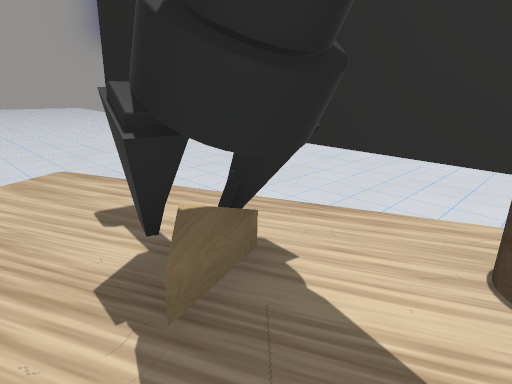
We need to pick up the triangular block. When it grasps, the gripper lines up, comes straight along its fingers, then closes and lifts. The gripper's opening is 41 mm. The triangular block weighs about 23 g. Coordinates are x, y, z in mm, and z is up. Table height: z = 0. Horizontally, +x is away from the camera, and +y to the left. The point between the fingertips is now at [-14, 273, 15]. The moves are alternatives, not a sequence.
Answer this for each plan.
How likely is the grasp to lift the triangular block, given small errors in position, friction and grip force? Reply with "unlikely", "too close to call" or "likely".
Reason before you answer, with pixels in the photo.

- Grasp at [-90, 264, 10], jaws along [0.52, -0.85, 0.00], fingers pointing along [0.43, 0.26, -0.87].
Open fingertips: [112, 333] and [225, 296]
Their height above the table: 10 mm
Way in: clear.
Between the pads: nothing. They close 3 mm to the side of it.
Answer: unlikely

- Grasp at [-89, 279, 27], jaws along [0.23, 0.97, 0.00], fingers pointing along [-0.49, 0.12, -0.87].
Open fingertips: [77, 261] and [183, 277]
Their height above the table: 27 mm
Way in: clear.
Between the pads: nothing. They close 4 mm to the side of it.
Answer: unlikely

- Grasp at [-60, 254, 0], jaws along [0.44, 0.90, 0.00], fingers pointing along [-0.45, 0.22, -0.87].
Open fingertips: [177, 278] and [254, 303]
Their height above the table: 0 mm
Way in: a finger hits the triangular block at [196, 221].
Answer: unlikely

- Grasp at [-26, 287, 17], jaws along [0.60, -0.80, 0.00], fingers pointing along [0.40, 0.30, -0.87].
Open fingertips: [118, 232] and [192, 216]
Their height above the table: 17 mm
Way in: a finger hits the triangular block at [203, 211].
Answer: unlikely
